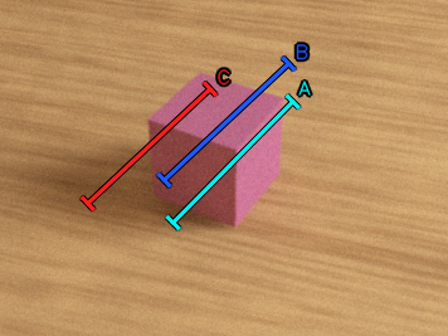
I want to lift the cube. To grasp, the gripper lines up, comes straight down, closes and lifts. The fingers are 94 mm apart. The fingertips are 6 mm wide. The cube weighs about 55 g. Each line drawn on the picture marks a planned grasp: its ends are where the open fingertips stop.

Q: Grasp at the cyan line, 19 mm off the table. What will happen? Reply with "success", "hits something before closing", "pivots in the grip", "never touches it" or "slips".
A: success
